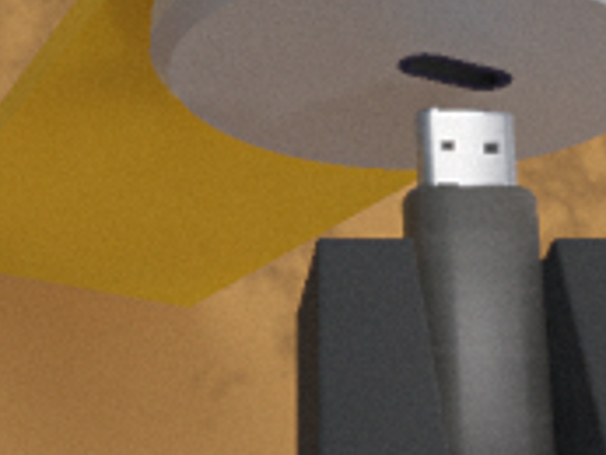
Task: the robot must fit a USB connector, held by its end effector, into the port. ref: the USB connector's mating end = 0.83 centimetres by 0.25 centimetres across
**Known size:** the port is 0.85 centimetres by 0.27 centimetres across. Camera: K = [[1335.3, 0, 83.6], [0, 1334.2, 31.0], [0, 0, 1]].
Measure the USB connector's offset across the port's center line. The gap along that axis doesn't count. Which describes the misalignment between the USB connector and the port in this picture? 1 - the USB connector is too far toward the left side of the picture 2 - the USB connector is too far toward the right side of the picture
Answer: 2

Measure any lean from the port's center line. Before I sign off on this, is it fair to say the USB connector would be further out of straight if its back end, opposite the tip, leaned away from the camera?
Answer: Yes
